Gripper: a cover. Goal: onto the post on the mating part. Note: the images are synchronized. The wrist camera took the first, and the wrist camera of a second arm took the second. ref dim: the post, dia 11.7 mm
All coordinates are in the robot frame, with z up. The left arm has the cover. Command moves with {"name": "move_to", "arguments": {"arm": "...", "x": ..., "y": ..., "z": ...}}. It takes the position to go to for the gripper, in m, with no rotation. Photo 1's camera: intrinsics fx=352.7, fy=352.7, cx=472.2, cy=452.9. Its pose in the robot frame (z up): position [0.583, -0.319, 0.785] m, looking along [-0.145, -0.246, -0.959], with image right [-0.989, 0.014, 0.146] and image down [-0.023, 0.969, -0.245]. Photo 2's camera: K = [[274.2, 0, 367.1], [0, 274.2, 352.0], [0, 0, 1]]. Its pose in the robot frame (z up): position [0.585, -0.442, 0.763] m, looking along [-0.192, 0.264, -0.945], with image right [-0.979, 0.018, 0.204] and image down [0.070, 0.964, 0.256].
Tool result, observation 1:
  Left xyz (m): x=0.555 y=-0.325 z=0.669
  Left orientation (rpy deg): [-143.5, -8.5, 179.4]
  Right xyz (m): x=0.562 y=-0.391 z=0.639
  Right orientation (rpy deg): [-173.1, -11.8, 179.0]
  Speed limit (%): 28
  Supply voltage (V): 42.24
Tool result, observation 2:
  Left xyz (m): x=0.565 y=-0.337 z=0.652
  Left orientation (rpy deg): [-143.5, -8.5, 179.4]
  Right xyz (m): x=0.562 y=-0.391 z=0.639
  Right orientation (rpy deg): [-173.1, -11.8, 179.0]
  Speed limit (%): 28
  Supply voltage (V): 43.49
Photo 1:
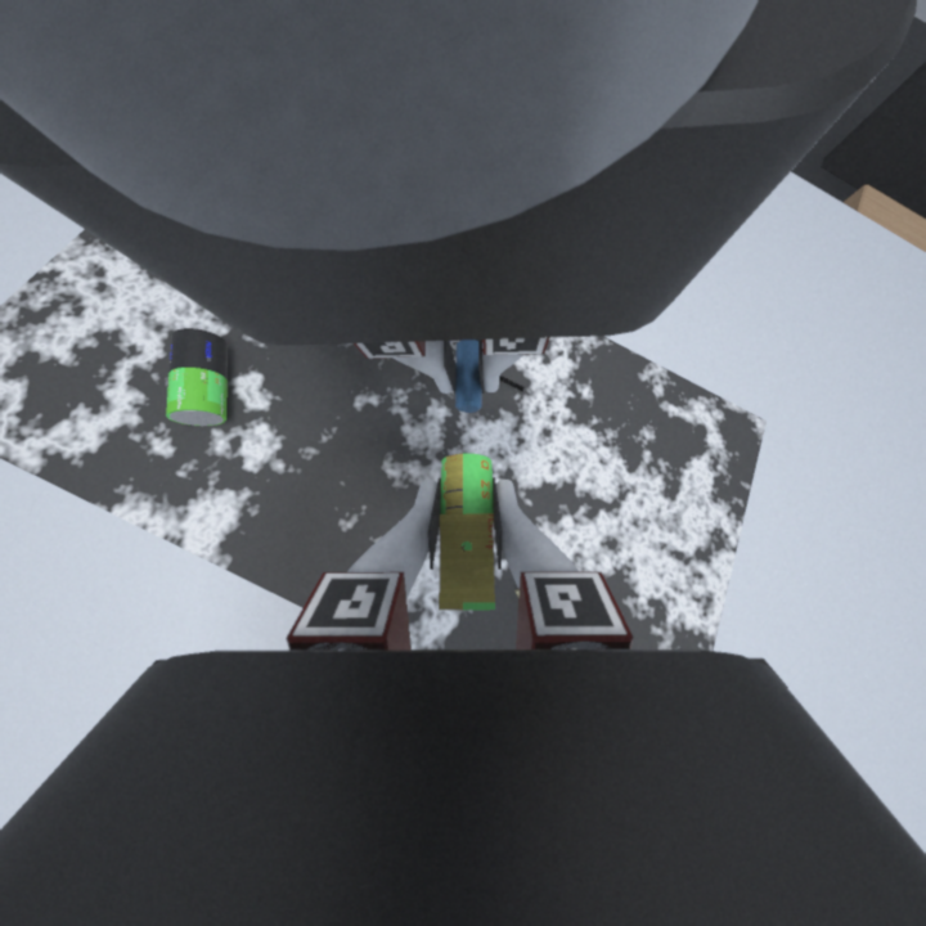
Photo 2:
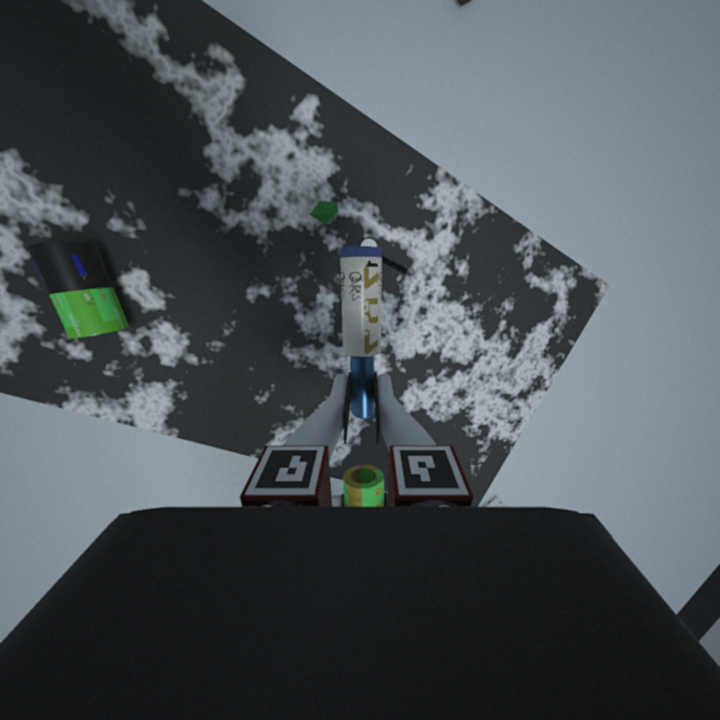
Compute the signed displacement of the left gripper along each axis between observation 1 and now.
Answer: x=0.010 y=-0.012 z=-0.017

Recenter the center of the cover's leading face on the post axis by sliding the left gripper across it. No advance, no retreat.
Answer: {"name": "move_to", "arguments": {"arm": "left", "x": 0.563, "y": -0.337, "z": 0.640}}
